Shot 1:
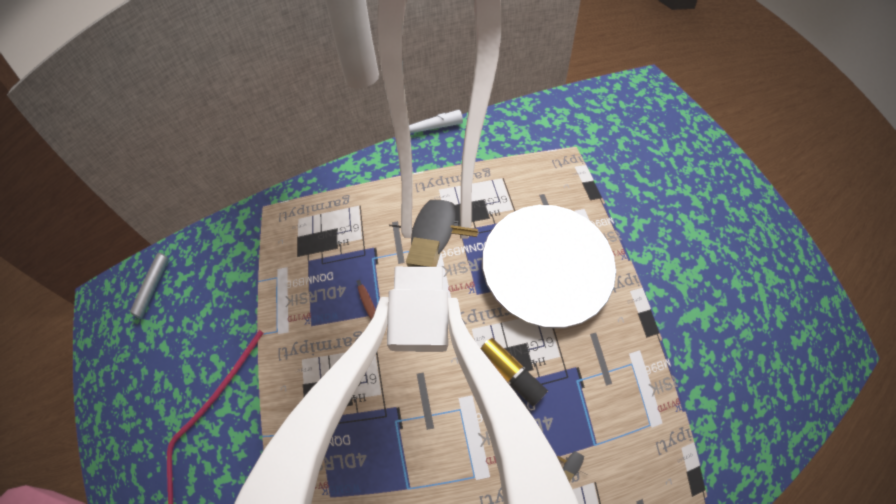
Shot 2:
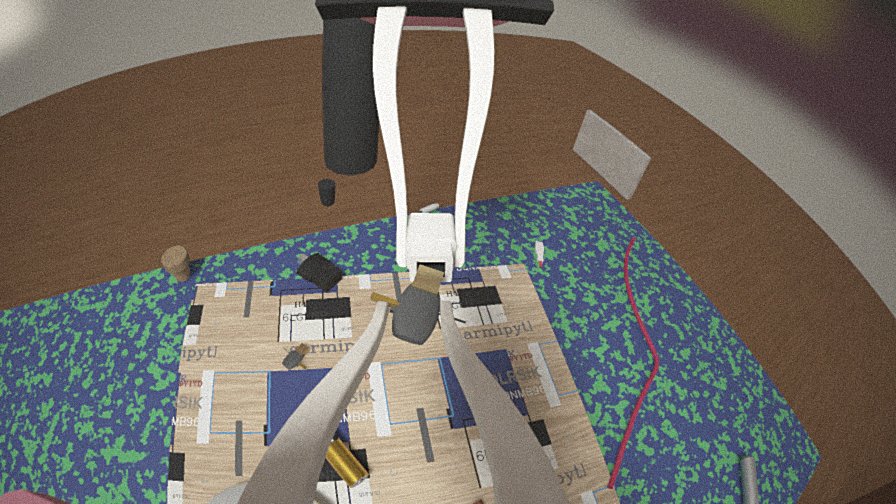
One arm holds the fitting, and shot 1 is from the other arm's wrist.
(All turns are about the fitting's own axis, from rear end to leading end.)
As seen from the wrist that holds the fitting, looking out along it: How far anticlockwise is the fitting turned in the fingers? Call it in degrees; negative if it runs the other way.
-10
